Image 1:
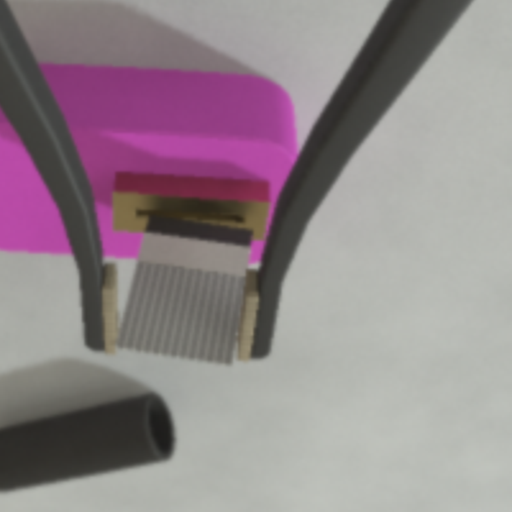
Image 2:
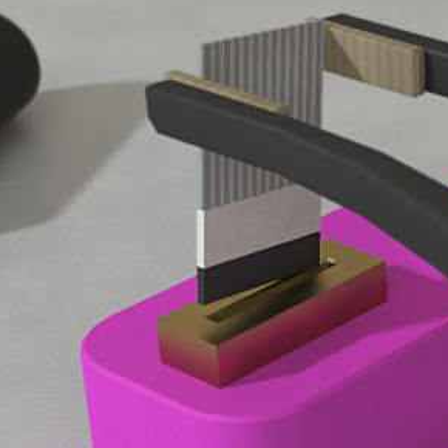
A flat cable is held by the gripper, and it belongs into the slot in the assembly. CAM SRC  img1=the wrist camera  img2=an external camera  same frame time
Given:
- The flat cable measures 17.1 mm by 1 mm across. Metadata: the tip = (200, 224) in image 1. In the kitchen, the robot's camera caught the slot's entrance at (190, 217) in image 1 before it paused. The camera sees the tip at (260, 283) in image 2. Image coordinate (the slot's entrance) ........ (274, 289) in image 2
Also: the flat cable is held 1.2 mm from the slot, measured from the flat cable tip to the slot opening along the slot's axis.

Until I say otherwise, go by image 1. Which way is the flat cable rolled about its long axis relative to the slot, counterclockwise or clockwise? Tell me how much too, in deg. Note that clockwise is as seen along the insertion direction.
Counterclockwise, 1°
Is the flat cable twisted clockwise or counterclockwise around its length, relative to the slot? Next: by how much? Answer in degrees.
Counterclockwise, 1°
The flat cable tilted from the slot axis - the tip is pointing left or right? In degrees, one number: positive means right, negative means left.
7
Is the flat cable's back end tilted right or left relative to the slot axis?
Left
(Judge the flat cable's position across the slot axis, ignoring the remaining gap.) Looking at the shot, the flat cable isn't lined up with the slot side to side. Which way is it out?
Right
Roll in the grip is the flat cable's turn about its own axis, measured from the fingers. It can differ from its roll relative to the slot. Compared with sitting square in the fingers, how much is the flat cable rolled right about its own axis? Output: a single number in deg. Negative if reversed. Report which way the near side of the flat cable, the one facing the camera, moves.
0
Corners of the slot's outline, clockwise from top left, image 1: (136, 210), (245, 217), (244, 223), (135, 217)
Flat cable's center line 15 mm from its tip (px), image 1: (186, 294)
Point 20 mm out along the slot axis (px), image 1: (186, 313)
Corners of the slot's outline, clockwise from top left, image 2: (207, 317), (327, 258), (337, 262), (217, 321)
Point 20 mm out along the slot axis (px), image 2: (261, 110)
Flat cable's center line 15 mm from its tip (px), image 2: (261, 145)
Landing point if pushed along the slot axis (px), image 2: (261, 294)
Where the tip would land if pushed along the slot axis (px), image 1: (201, 218)
